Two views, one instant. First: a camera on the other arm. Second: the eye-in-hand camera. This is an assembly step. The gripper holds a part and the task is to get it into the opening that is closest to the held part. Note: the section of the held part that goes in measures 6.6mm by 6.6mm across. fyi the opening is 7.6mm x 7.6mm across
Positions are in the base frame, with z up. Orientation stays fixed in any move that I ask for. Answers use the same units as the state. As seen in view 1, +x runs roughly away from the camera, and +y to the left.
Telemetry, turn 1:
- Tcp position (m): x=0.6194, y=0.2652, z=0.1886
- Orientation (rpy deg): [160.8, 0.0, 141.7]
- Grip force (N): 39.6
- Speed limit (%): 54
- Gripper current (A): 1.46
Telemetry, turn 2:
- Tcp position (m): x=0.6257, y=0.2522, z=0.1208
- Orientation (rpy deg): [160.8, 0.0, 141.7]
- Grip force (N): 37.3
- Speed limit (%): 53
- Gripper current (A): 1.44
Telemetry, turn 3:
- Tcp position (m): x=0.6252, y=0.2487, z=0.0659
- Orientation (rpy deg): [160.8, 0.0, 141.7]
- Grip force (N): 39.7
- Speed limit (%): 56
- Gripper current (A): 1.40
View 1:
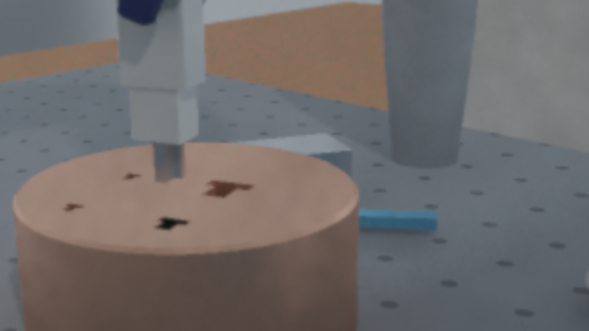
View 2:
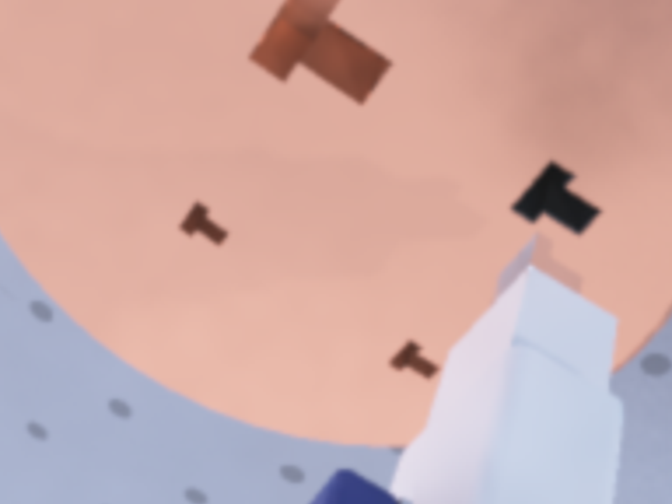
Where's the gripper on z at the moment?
0.0659
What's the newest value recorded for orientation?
[160.8, 0.0, 141.7]
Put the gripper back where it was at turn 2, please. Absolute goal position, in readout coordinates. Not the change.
x=0.6257, y=0.2522, z=0.1208
